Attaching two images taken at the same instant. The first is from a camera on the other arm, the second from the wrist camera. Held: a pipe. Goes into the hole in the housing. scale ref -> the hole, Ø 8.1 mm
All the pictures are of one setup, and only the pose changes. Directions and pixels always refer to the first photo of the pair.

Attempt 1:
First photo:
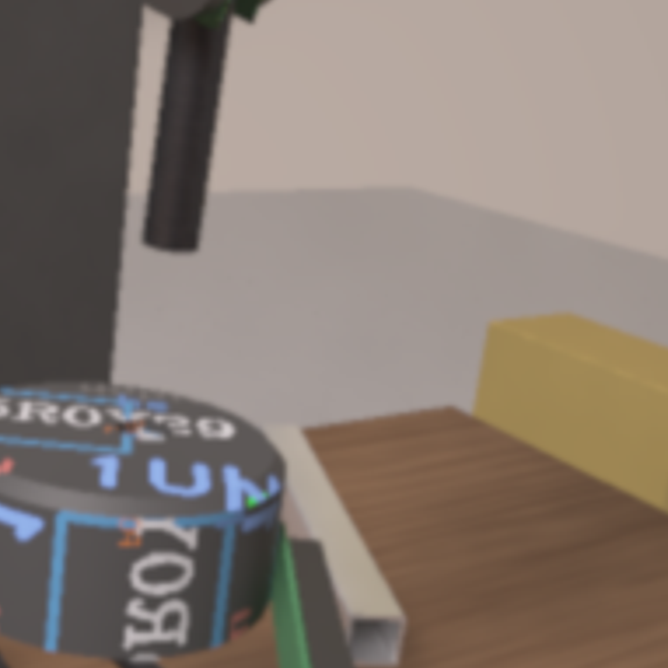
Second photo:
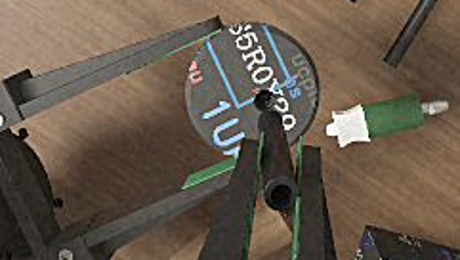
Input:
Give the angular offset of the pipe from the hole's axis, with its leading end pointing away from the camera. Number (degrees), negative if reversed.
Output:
4

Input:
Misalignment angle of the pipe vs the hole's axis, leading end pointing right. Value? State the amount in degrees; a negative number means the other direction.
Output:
-2

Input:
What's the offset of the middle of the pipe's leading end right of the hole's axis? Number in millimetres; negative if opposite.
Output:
1.0

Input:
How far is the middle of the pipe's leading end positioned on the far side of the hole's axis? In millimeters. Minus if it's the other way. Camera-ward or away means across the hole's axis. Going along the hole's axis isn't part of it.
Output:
-1.2
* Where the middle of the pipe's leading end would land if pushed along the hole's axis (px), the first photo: (151, 432)
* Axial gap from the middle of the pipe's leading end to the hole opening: 26.4 mm

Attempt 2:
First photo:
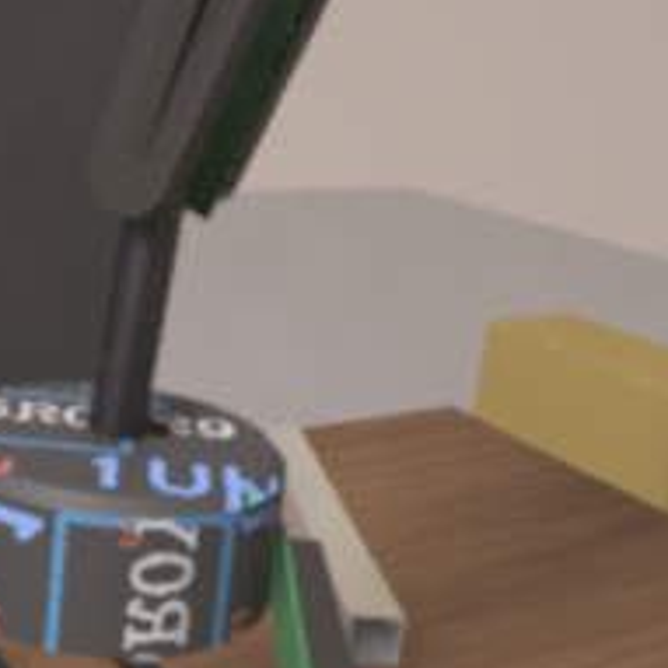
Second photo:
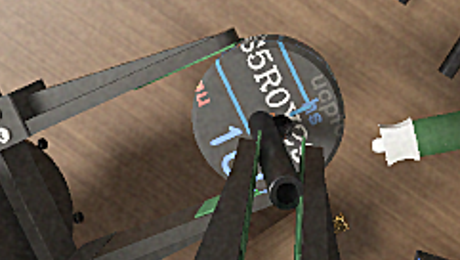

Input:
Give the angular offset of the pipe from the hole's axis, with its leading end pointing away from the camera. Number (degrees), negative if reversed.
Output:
-8

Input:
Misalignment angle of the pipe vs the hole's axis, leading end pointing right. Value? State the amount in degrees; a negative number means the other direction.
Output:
-5

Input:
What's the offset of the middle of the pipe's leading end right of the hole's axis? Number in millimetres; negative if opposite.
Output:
-3.9

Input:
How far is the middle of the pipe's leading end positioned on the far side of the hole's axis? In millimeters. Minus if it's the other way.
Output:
-5.1
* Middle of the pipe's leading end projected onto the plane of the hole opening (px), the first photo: (114, 438)
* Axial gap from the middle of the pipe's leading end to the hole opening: 0.8 mm
